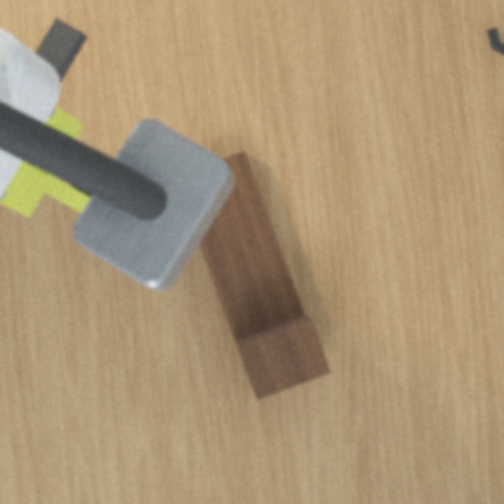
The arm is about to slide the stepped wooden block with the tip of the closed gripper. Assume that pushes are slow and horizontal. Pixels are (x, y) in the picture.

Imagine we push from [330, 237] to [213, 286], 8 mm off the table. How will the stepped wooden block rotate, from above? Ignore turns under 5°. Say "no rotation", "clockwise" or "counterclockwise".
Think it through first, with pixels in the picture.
In the picture, it goes mostly left.
The center of mass is at [260, 302].
The push's line passes above the center of mass.
Pushing left, above the center of mass, turns it counterclockwise.
Answer: counterclockwise
